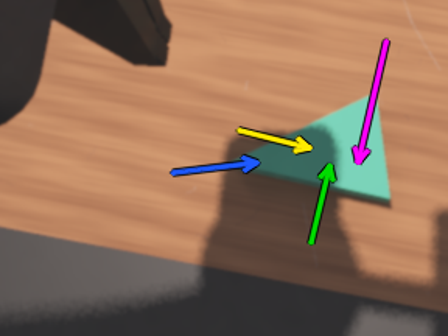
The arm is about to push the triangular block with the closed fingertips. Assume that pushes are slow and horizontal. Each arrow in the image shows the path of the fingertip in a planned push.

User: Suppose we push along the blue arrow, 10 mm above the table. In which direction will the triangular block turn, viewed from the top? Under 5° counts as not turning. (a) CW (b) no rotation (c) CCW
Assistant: b
